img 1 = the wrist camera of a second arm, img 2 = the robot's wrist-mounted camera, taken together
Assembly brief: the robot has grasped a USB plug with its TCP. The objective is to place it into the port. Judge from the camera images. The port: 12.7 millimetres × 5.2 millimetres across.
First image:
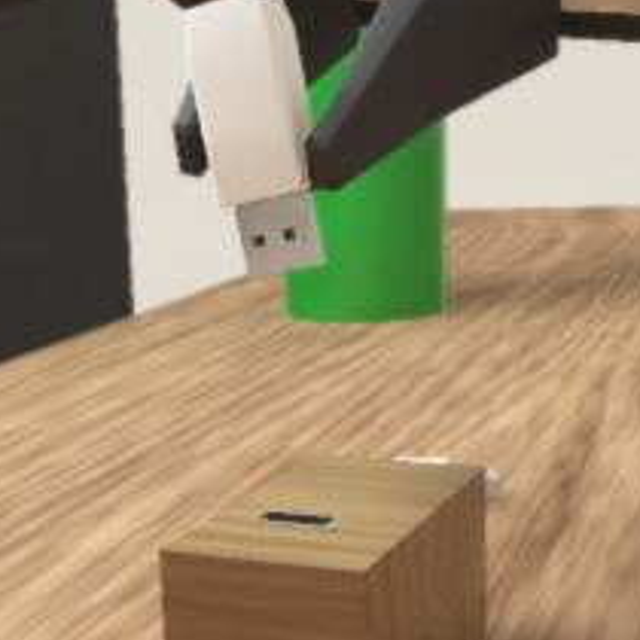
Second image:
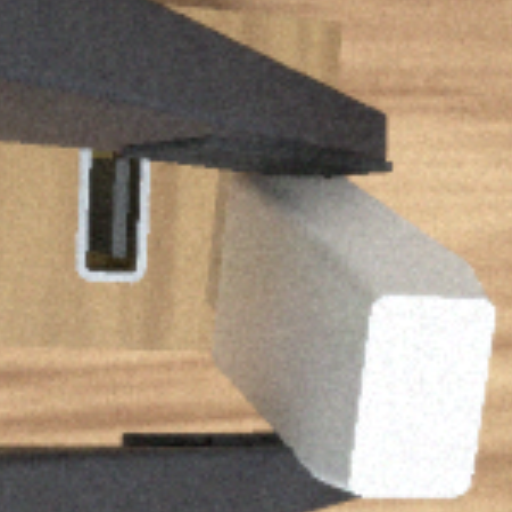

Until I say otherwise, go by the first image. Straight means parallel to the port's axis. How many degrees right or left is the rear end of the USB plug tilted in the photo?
10° left.
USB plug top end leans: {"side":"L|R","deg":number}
{"side":"L","deg":10}
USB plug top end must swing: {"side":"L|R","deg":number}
{"side":"R","deg":10}
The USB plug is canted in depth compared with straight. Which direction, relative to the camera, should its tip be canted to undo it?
Away from the camera
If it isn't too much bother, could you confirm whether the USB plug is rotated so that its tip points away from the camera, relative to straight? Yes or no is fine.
No
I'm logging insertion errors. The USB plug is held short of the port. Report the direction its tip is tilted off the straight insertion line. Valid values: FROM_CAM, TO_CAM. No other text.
TO_CAM
